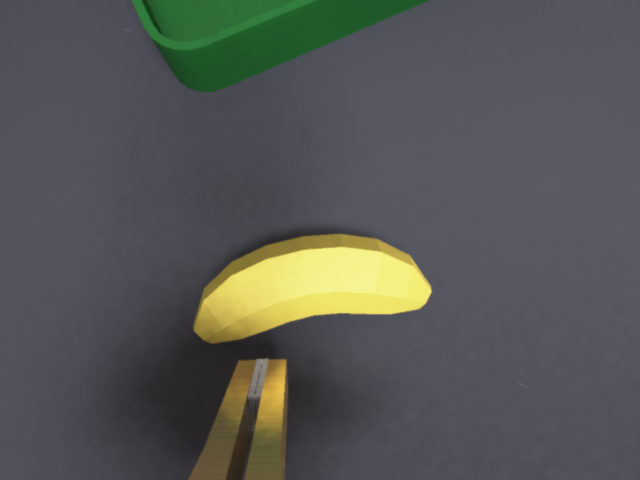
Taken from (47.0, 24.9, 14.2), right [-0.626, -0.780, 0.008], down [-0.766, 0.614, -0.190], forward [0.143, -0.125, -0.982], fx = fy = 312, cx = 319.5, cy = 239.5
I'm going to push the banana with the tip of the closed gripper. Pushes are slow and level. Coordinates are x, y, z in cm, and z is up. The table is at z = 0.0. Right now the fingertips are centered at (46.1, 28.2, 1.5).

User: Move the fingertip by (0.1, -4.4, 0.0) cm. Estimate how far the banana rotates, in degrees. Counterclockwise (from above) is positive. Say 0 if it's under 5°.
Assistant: 8
